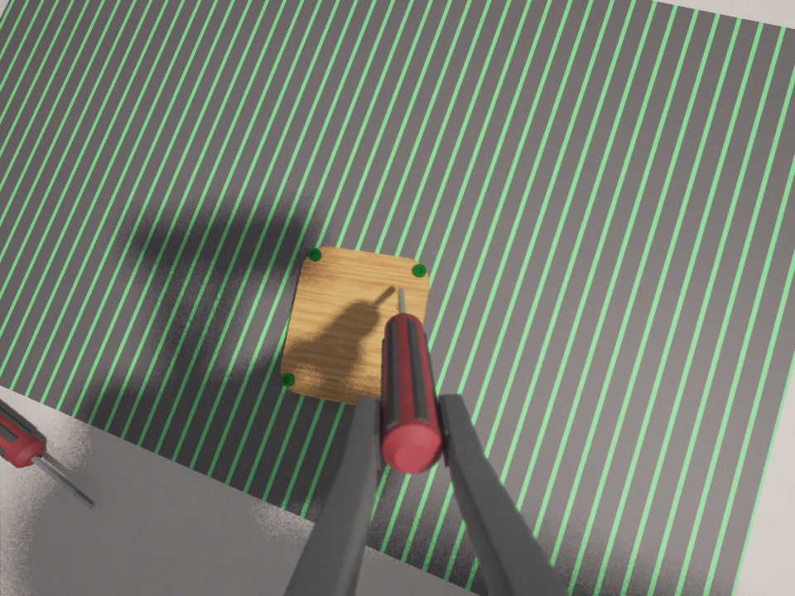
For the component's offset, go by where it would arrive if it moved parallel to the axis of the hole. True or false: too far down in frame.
False

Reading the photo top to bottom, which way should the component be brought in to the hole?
Toward the bottom

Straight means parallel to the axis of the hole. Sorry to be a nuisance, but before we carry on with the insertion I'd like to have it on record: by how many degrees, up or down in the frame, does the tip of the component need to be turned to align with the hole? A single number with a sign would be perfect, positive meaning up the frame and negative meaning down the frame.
-30.7°

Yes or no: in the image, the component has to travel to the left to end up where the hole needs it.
Yes

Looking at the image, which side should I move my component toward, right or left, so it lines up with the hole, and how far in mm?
Left, 2.3 mm

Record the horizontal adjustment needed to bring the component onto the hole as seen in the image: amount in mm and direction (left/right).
2.3 mm left

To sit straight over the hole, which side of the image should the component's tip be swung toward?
Right
